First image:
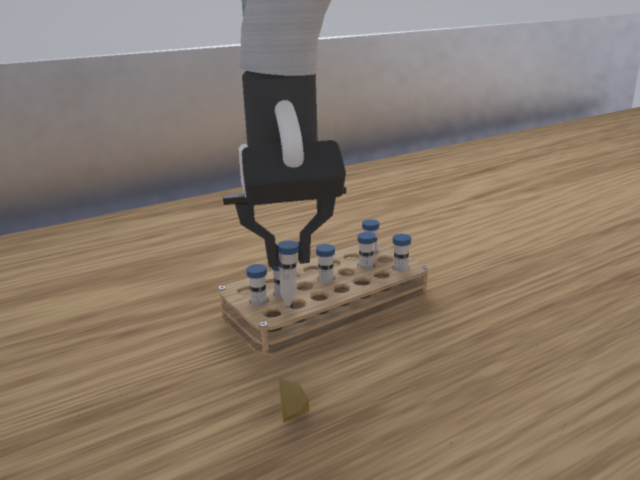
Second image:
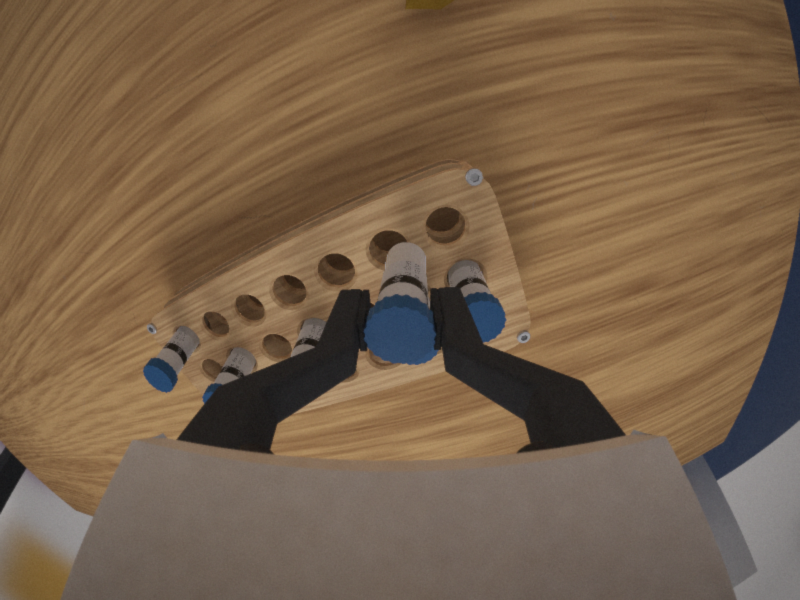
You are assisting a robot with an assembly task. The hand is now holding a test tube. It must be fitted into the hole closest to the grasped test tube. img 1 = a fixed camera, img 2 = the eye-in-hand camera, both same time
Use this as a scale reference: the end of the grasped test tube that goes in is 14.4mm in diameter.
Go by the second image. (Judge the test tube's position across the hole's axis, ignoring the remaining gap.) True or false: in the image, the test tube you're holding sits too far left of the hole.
False
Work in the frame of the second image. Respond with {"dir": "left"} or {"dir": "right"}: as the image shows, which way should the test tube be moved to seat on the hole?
{"dir": "left"}
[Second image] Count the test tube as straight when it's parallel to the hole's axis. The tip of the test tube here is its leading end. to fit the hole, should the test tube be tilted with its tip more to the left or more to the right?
left
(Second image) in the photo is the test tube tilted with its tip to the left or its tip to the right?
right
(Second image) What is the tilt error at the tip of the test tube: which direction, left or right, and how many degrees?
Right, 3°
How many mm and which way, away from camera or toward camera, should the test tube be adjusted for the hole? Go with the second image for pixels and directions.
2 mm away from the camera.
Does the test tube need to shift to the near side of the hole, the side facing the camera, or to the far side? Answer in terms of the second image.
far
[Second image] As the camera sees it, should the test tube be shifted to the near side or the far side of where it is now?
the far side
